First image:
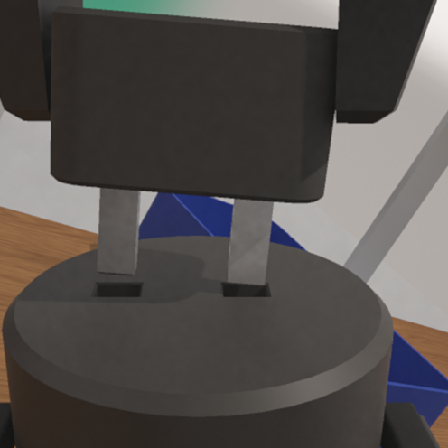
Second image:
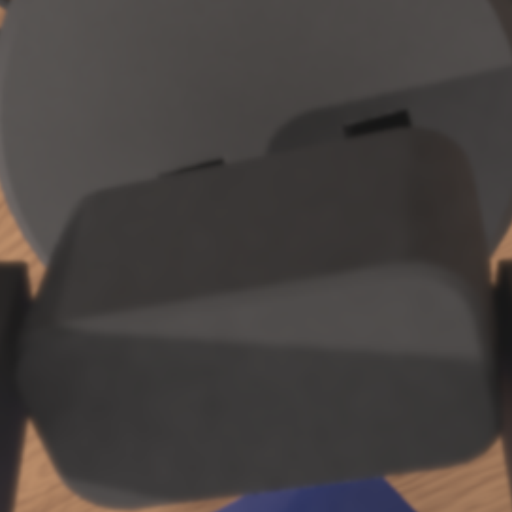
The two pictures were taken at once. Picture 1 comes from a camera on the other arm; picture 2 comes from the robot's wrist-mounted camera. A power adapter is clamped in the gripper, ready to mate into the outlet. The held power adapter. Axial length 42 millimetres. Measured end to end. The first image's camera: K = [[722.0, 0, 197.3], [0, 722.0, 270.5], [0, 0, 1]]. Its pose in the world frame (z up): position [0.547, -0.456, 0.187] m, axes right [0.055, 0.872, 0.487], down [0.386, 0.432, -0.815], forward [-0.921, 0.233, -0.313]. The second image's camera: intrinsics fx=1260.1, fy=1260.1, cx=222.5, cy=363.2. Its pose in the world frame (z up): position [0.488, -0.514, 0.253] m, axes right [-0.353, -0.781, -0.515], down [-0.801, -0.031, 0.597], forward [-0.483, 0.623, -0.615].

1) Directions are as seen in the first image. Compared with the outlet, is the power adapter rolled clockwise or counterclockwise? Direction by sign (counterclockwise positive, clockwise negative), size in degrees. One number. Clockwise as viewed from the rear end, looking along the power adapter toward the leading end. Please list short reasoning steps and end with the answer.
Across its leading end, its midline runs from (98, 270) to (263, 284)
Matched to the outlet, that would run from (98, 271) to (263, 283)
So it's rolled about 2° clockwise
Final answer: -2
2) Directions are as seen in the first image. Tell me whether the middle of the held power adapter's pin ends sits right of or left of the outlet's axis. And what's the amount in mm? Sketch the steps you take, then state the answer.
Leading end at (181, 277), outlet at (181, 289)
Gap along the axis ≈ 2.3 mm
Pushed straight in, it lands at (181, 289)
Its miss has a component of 0.3 px left
Scale that way ≈ 5.8 px/mm
Offset = 0.3 / 5.8 = 0.1 mm
Final answer: Left, 0.1 mm
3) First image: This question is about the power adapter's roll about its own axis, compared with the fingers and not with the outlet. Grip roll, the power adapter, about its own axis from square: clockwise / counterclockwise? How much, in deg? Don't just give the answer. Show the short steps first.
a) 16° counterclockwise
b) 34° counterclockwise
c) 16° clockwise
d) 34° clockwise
Across its leading end, its midline runs from (98, 270) to (263, 284)
Square in the fingers, that would run from (105, 264) to (261, 291)
So it's rolled about 16° counterclockwise
Final answer: a
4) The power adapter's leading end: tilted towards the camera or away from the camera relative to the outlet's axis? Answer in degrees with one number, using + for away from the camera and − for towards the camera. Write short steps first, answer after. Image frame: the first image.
If it were straight, the power adapter would be seen about 67° from end-on
It's seen about 71° from end-on
Its rear end leans 71 - 67 = 4° away from the camera, so its leading end points towards the camera
Final answer: -4
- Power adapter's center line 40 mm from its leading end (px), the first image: (199, 31)
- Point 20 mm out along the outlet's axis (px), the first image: (180, 176)
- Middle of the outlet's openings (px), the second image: (288, 164)
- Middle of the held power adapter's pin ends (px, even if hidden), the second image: (288, 171)
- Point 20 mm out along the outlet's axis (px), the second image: (283, 242)
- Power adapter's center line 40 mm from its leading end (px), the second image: (254, 390)
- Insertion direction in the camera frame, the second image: [0.07, -0.54, 0.84]
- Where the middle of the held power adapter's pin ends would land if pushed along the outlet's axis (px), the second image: (288, 163)
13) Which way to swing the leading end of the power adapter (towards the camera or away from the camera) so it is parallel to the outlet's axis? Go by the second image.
Away
